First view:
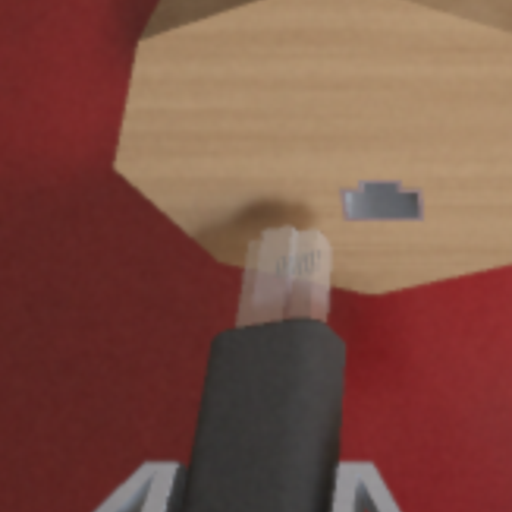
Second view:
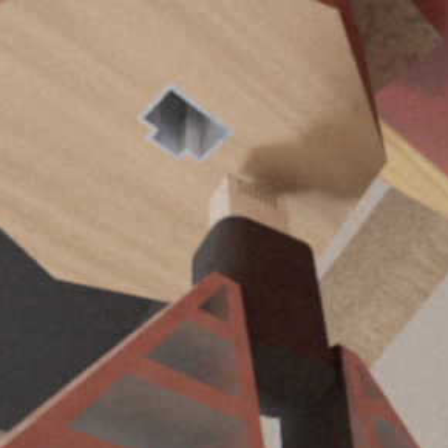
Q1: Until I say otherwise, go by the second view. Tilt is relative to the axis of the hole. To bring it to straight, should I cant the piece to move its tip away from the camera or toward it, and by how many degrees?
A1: Tip toward the camera, 6.7°
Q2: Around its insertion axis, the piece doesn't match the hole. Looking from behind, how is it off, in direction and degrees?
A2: Counter-clockwise by 13.6°
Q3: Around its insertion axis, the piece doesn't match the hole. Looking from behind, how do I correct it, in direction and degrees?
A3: Clockwise by 13.6°
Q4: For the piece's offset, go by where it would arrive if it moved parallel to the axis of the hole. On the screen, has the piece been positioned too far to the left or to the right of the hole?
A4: It has been positioned too far to the right.
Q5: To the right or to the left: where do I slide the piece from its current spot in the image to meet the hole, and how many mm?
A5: To the left, 10 mm
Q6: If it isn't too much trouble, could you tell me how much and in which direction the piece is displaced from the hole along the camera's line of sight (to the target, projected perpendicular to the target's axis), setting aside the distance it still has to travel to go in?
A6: 10 mm away from the camera
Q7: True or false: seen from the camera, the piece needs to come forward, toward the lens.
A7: True
